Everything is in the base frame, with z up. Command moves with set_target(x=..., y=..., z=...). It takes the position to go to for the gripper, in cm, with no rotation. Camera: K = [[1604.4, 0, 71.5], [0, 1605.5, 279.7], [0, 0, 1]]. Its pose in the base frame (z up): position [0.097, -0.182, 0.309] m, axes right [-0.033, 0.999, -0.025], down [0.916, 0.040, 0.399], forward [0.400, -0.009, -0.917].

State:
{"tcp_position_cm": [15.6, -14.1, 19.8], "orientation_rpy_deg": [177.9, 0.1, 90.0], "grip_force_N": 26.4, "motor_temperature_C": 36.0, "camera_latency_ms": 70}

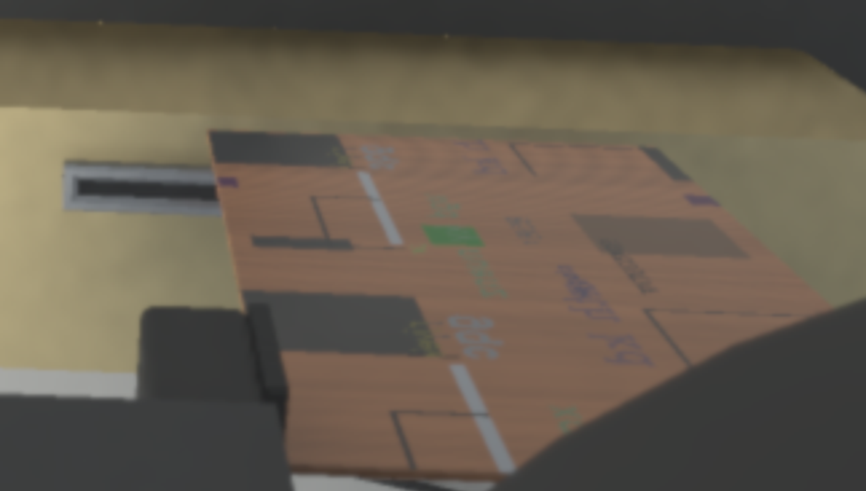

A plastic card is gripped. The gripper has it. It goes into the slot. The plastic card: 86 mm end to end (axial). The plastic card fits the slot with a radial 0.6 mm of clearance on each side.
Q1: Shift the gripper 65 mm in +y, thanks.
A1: set_target(x=15.6, y=-7.6, z=19.8)

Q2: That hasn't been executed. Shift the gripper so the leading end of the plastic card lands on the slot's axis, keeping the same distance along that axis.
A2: set_target(x=16.5, y=-15.6, z=19.8)
